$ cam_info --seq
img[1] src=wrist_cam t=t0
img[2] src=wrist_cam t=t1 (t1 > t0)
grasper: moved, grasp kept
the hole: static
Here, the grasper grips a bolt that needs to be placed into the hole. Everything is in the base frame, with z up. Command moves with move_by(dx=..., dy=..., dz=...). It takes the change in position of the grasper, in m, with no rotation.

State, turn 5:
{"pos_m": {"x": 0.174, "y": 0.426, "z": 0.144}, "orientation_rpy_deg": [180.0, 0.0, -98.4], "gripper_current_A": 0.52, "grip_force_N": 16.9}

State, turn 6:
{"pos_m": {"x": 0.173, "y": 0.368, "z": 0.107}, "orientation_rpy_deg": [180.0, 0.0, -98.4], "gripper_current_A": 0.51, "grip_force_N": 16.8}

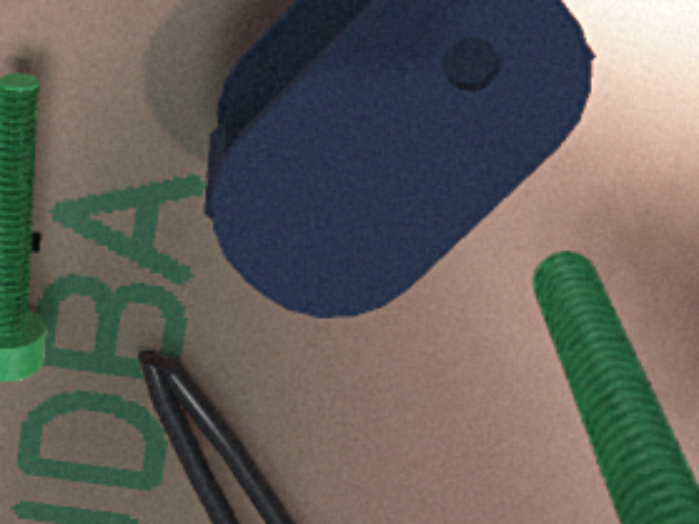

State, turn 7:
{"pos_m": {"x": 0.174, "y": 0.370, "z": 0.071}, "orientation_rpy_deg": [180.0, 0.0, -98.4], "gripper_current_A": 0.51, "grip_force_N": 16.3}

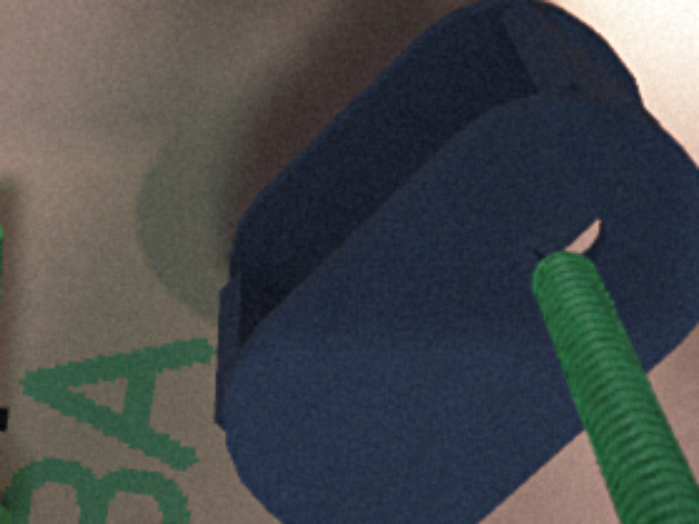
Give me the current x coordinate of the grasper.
0.174 m

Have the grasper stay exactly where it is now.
move_by(dx=0.000, dy=0.000, dz=0.000)
